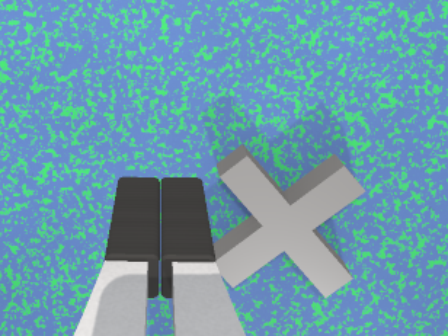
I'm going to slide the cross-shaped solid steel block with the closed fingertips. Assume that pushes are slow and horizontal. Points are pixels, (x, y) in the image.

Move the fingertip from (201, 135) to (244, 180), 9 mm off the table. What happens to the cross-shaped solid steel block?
It slides along with almost no turn.
